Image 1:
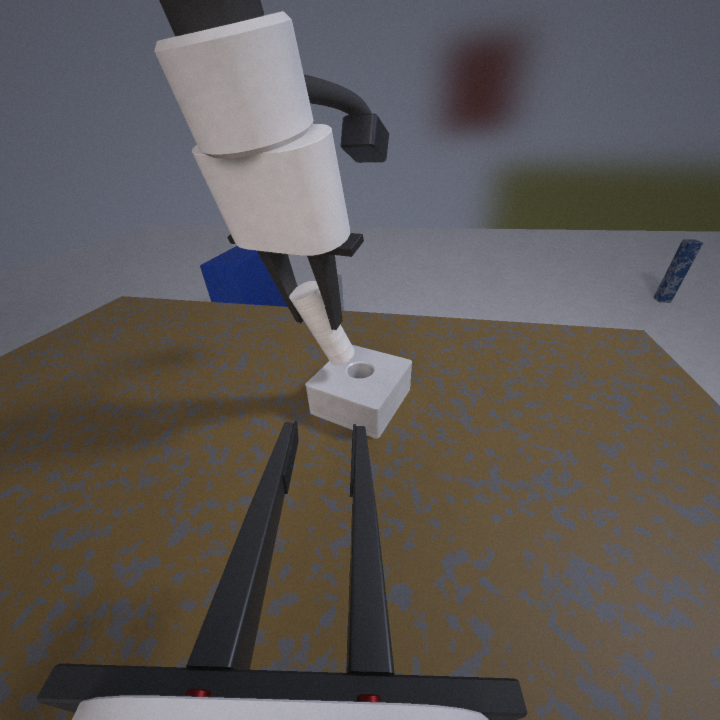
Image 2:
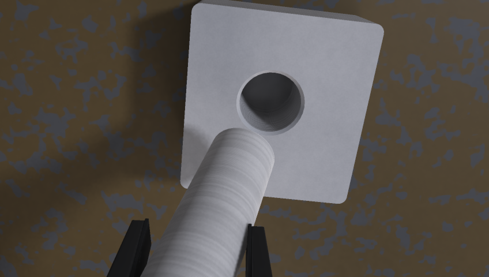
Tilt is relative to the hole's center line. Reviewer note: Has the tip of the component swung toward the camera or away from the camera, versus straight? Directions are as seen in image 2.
The tip has swung 14° toward the camera.

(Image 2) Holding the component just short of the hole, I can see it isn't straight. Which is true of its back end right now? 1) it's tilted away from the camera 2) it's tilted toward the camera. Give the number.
1

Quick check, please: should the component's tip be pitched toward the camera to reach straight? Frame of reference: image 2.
No

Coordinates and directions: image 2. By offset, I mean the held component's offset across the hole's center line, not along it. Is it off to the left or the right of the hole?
left

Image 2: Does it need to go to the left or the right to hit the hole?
right

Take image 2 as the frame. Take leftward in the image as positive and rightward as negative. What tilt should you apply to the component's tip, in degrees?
16°

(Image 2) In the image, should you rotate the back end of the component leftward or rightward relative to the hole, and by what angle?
Rightward, 16°

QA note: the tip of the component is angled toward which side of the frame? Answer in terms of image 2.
Right

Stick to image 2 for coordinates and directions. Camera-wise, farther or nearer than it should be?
Farther
